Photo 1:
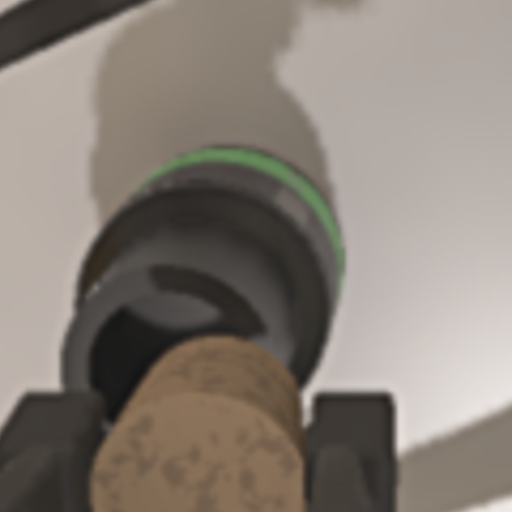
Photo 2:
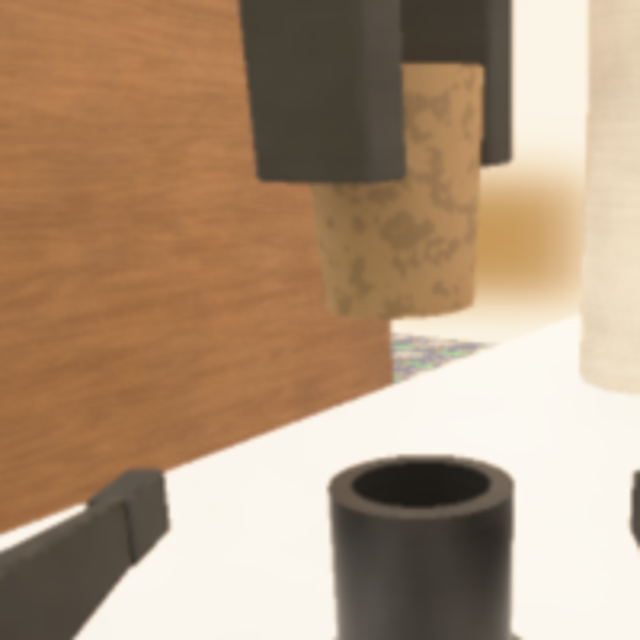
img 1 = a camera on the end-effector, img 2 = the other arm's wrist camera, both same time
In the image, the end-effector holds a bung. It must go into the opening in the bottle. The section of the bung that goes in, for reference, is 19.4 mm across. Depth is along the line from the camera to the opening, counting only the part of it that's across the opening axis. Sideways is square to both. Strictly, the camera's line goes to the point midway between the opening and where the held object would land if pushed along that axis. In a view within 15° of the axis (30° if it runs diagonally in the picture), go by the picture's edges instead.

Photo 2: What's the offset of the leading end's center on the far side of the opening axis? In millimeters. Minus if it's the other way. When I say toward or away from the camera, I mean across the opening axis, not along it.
-9.8

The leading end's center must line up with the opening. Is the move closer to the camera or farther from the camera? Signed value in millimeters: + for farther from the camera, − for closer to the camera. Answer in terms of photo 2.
9.8
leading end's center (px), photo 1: (221, 417)
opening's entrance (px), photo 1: (169, 373)
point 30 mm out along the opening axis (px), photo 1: (127, 450)
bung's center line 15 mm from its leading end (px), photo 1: (209, 462)
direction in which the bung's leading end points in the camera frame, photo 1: [0.00, -0.32, 0.95]
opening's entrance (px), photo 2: (421, 482)
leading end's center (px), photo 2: (400, 304)
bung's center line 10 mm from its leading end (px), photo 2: (396, 217)
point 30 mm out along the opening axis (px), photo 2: (417, 266)
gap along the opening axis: 26.7 mm
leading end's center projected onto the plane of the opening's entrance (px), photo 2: (406, 508)
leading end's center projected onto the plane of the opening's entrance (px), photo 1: (248, 352)

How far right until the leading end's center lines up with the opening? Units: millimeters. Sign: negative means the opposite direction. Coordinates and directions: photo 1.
-7.5

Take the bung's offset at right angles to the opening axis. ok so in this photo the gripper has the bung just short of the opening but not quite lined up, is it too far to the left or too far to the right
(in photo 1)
too far to the right
